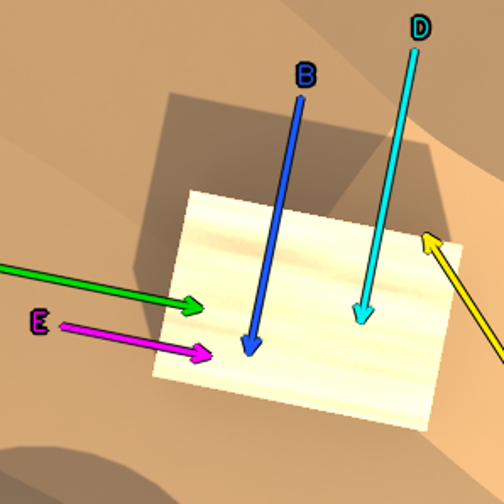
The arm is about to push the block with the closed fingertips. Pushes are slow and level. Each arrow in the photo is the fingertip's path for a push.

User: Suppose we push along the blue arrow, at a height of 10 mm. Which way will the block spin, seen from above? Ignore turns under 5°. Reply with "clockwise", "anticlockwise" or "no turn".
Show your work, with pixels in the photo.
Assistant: The push goes from [300, 98] to [249, 352].
In the photo, it goes mostly down.
The center of mass is at [307, 312].
The push's line passes left of the center of mass.
Pushing down, left of the center of mass, turns it counterclockwise.
Answer: anticlockwise
